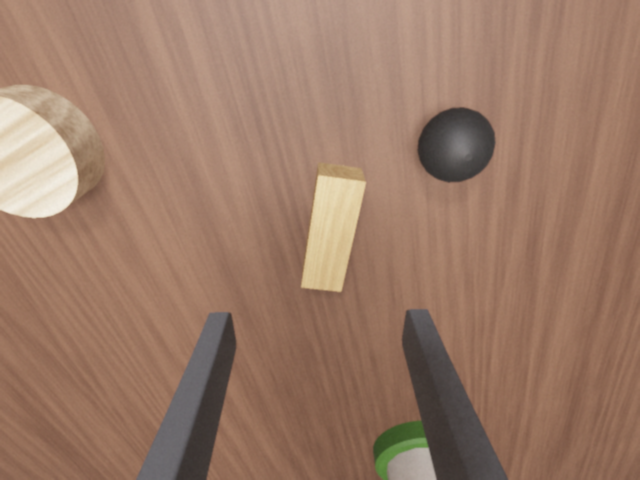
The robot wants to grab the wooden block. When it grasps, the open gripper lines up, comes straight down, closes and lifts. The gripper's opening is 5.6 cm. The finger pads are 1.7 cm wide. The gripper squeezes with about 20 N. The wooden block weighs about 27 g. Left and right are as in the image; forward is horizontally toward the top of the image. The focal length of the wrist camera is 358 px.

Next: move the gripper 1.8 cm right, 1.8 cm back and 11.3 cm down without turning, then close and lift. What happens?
It's held firmly, and lifts cleanly.

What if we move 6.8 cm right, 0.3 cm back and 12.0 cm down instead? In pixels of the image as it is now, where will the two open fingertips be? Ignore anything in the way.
(381, 191) and (470, 190)

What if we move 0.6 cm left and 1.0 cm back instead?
(219, 348) and (382, 346)

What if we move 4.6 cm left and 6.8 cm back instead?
(145, 446) and (277, 443)

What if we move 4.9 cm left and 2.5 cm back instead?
(107, 379) and (261, 377)
